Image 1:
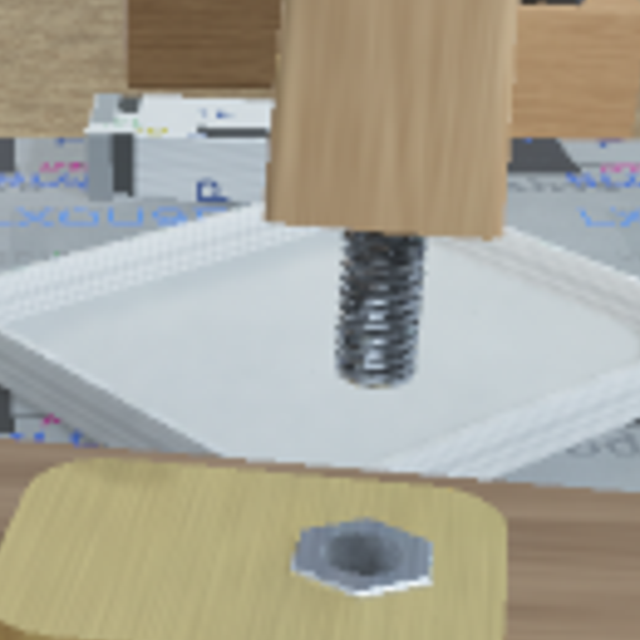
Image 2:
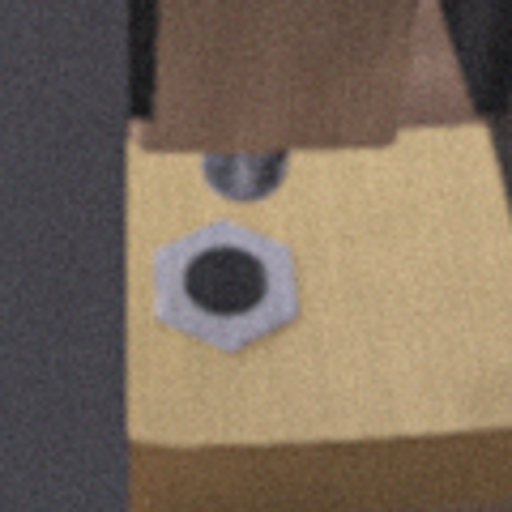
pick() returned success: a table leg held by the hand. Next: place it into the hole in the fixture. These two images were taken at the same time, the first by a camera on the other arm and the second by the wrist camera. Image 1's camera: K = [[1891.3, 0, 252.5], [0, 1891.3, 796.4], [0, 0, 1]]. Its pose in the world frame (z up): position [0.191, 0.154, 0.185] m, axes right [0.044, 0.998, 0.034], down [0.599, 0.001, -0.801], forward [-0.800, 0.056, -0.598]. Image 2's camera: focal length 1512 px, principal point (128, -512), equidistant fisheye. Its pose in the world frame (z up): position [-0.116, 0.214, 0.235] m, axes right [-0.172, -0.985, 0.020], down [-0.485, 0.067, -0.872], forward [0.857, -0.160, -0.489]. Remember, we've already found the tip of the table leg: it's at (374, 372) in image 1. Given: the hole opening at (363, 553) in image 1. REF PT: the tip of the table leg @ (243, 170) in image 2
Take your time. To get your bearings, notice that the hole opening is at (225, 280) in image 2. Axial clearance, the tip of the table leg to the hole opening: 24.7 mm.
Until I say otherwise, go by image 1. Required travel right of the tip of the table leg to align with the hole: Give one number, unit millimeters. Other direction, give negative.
0
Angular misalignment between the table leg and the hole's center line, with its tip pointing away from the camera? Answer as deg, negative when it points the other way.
0
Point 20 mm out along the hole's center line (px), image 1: (374, 408)
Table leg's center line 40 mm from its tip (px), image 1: (401, 22)
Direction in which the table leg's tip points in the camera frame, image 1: [-0.03, 0.80, 0.60]
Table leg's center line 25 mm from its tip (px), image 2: (261, 31)
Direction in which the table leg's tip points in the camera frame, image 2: [-0.02, 0.87, 0.49]
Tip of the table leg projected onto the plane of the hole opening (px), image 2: (228, 279)
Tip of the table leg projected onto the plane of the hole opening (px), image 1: (360, 554)
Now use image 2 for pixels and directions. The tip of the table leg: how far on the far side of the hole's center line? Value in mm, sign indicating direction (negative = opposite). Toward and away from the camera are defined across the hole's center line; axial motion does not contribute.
0
